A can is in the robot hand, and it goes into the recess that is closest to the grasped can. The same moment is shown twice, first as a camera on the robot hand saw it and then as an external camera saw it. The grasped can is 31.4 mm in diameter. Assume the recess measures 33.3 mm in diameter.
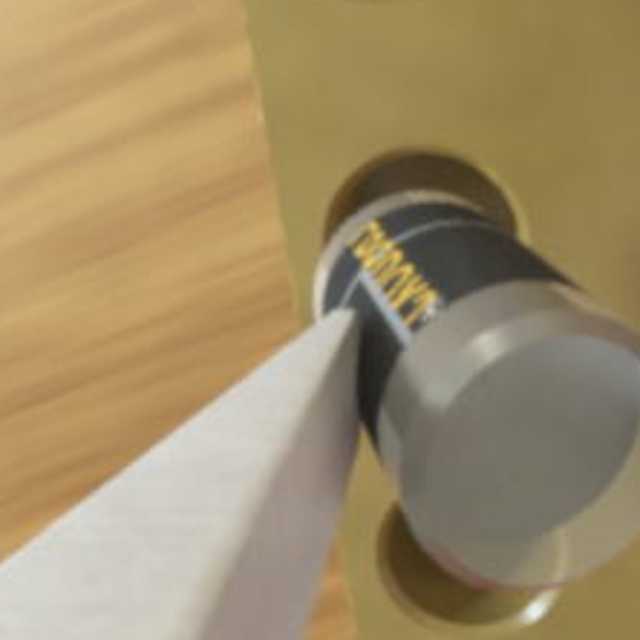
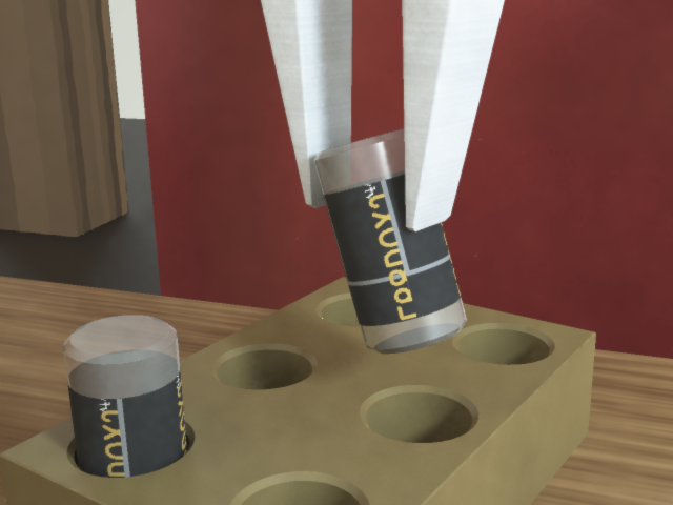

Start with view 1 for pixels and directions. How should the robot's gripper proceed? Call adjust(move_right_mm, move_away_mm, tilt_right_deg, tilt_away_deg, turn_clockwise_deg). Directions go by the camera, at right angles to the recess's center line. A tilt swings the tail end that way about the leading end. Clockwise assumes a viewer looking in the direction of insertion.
adjust(0.1, 1.0, -18, 6, 0)
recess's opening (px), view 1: [426, 246]
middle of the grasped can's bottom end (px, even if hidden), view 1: [414, 287]
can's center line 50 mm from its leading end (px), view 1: [518, 418]
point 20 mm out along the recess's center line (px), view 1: [416, 282]
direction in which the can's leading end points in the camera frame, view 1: [-0.32, -0.21, 0.92]
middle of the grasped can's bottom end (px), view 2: [417, 338]
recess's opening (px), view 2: [418, 412]
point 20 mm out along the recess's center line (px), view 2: [419, 353]
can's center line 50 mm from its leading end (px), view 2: [373, 177]
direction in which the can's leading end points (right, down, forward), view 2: [0.27, 0.96, 0.11]
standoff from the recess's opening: 25 mm
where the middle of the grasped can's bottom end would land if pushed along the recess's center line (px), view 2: [416, 413]
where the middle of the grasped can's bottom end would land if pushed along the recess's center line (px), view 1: [427, 241]
